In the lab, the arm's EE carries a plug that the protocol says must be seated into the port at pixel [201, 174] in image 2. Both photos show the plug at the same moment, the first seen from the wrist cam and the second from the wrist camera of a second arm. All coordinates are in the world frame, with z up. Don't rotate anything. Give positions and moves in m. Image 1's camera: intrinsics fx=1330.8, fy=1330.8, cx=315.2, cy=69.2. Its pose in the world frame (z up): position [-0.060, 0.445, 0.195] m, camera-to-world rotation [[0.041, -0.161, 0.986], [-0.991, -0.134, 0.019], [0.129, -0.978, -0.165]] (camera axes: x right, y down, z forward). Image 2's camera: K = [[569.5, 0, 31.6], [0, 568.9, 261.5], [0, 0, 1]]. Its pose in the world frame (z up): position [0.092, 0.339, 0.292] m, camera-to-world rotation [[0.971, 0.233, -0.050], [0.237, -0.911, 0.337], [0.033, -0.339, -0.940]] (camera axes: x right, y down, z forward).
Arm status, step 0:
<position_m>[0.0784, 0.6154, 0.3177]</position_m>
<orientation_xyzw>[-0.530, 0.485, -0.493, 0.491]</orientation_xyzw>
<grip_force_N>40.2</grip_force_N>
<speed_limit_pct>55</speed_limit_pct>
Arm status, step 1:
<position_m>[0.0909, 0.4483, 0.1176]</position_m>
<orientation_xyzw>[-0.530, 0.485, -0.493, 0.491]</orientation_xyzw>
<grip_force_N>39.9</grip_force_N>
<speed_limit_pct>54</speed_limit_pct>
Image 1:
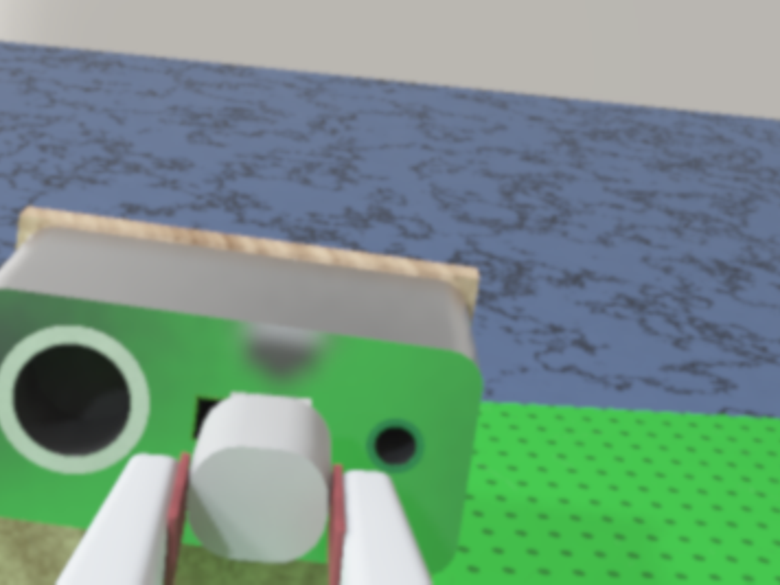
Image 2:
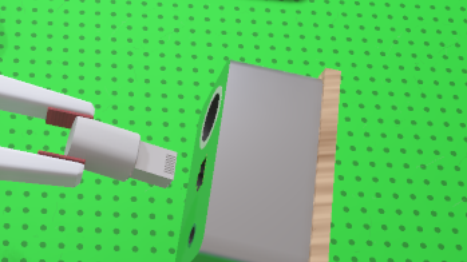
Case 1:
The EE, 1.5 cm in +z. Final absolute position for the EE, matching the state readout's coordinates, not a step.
[0.0909, 0.4483, 0.1326]
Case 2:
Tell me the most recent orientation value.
[-0.530, 0.485, -0.493, 0.491]
